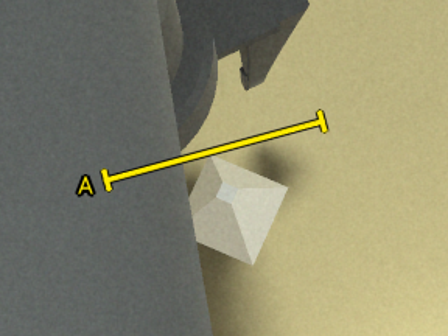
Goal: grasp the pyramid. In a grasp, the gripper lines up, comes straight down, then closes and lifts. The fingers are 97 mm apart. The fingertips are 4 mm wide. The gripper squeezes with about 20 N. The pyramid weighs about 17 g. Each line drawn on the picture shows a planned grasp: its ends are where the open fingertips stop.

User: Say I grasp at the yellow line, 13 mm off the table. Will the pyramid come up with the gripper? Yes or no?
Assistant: No
